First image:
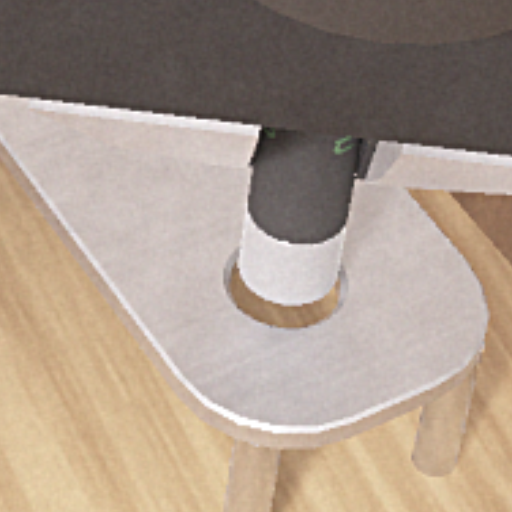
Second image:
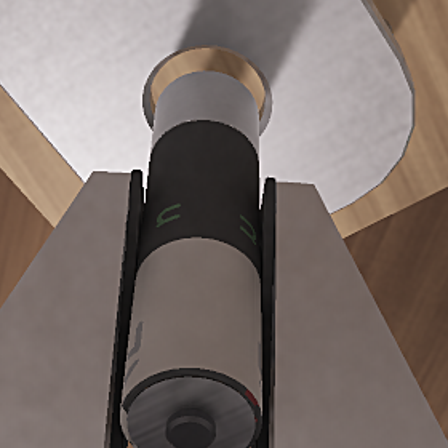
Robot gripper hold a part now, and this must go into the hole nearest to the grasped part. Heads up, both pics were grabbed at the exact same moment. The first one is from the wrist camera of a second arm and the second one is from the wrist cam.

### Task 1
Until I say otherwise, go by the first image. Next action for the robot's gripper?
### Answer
It's lined up and straight, so guide it straight in.
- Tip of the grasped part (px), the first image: [287, 269]
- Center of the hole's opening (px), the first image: [285, 280]
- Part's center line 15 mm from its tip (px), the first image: [303, 172]
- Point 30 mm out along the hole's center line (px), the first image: [318, 81]
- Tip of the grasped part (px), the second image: [207, 114]
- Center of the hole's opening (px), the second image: [207, 103]
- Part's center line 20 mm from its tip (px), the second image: [200, 231]
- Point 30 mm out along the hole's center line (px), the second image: [197, 287]
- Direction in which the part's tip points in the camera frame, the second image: [0.00, -0.63, 0.78]
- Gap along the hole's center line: 0.0019 m
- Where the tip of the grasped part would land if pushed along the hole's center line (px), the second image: [207, 105]
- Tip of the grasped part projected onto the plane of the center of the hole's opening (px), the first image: [285, 281]
